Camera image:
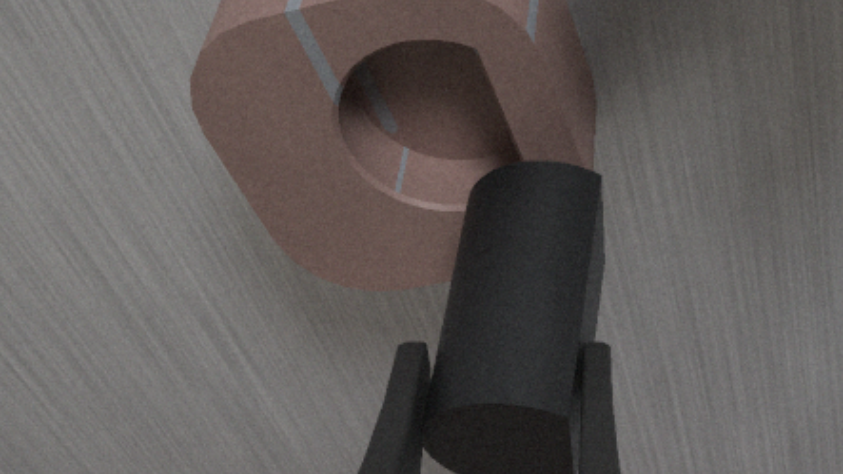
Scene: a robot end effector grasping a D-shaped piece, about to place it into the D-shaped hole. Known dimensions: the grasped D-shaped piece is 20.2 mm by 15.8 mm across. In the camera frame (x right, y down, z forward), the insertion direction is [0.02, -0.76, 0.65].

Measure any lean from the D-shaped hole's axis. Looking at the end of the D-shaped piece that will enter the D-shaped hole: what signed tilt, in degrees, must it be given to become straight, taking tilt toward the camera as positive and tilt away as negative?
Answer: -11.2°
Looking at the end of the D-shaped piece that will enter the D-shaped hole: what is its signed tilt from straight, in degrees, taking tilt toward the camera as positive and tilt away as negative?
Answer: 11.2°
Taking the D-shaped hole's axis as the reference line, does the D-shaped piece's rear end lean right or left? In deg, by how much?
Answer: left, 2.8°
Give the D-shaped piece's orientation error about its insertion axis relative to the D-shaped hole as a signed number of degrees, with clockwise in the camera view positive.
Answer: 15.3°
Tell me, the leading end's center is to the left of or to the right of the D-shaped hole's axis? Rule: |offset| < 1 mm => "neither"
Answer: right
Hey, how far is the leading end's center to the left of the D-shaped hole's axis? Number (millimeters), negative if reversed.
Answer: -14
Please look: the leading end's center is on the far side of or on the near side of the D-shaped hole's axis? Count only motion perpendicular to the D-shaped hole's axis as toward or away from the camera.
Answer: far side
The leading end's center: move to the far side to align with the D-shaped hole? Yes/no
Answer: no
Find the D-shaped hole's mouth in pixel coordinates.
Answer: (440, 131)
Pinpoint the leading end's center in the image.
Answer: (554, 217)
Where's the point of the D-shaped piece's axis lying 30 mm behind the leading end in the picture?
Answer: (517, 449)
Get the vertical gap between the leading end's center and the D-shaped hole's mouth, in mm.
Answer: 4 mm
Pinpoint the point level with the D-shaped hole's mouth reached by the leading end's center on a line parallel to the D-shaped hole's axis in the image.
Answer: (555, 194)
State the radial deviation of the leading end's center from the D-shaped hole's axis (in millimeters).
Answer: 16 mm
